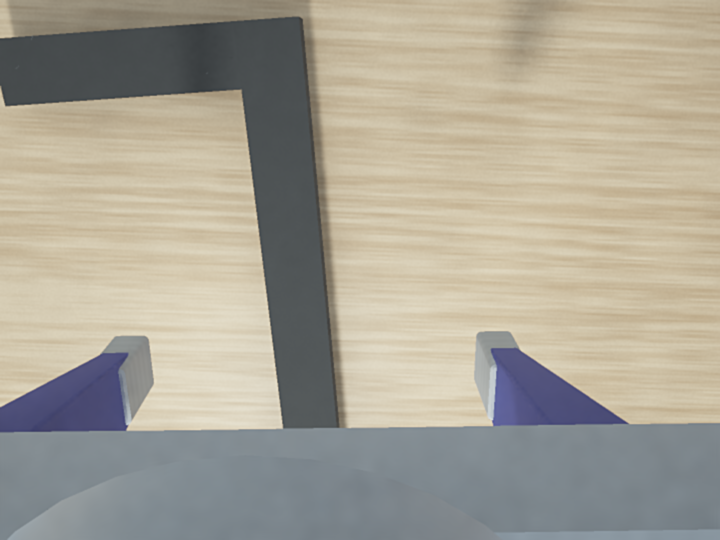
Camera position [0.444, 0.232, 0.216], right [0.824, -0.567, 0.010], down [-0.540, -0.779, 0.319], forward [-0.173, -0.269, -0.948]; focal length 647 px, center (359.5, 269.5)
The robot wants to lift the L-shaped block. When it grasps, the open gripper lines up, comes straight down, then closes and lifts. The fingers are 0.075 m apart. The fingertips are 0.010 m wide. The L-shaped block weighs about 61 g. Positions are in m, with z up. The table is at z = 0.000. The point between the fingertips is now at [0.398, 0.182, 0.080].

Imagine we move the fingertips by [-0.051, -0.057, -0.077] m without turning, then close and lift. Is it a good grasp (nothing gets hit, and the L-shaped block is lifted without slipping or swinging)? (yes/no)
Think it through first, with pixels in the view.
Open fingertips: [208, 448] and [403, 445]
Their height above the table: 0.003 m
Way in: clear.
The fingers overlap it by 0.012 m from their tips.
Width at the pads: 0.019 m
Once gripped, the pads press on it head-on.
Weight: about 61 g
Center of mass: [249, 220], 0.093 m horizontally from the middle of where it's gripped
The pads can hold that.
Answer: yes

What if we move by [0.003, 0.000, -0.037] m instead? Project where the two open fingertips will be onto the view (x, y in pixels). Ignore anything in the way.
[198, 296] and [460, 293]
